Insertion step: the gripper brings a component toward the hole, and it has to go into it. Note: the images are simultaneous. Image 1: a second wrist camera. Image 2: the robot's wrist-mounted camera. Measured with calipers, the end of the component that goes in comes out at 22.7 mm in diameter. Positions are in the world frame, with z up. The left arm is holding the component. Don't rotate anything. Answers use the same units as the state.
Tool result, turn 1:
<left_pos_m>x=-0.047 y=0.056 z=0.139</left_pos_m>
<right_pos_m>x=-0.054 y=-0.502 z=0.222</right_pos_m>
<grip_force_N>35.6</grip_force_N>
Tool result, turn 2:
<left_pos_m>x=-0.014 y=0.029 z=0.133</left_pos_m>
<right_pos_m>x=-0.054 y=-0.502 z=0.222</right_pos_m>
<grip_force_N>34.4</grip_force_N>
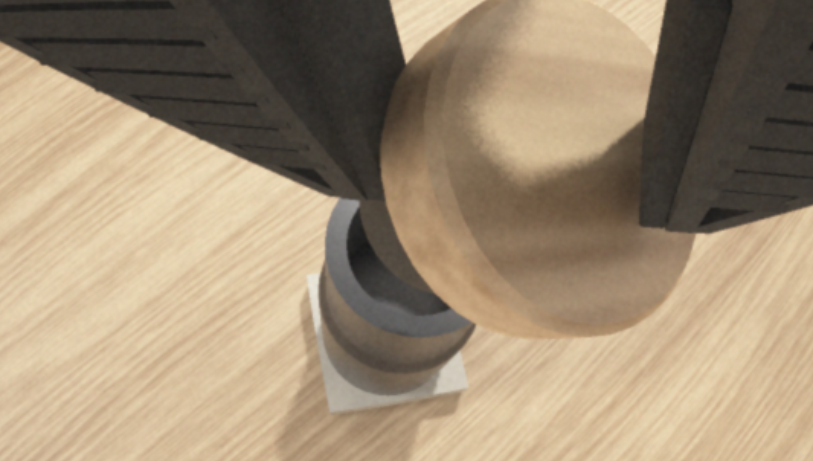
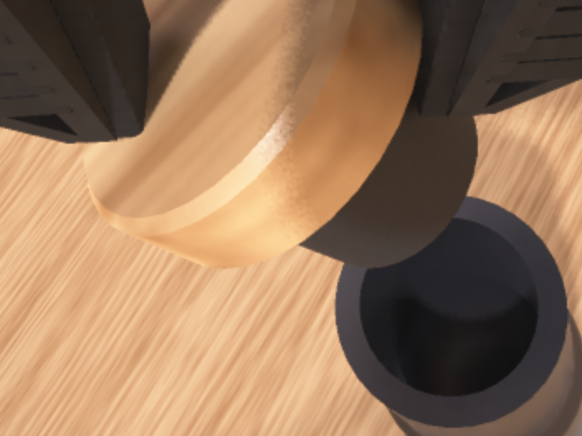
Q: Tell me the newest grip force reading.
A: 34.4 N

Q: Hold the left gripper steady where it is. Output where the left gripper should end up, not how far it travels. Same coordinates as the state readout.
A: x=-0.014 y=0.029 z=0.133

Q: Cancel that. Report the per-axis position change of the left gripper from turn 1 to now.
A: x=0.033 y=-0.027 z=-0.006
